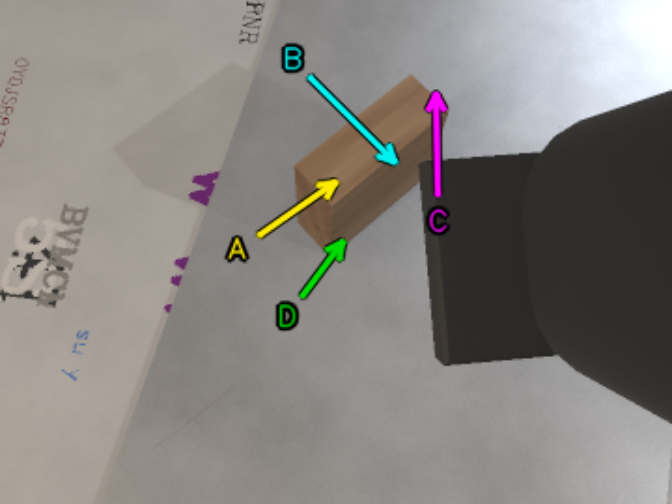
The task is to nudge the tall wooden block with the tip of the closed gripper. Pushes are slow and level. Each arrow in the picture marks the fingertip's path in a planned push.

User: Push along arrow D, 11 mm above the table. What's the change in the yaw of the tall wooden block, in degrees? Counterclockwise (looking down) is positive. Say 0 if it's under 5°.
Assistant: 0
